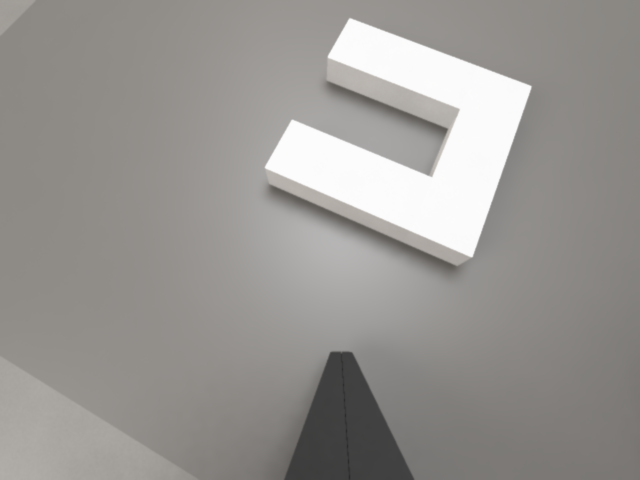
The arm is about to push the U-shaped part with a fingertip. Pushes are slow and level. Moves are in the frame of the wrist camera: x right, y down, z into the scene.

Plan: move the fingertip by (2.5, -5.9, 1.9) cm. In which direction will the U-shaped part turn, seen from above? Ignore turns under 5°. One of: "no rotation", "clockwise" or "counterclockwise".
no rotation

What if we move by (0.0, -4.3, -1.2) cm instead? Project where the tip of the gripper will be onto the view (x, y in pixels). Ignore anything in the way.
(342, 233)

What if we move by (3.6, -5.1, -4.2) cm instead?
(503, 195)

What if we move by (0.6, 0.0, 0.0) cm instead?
(356, 356)

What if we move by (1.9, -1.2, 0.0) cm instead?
(393, 321)

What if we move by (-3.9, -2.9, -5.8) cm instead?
(153, 300)
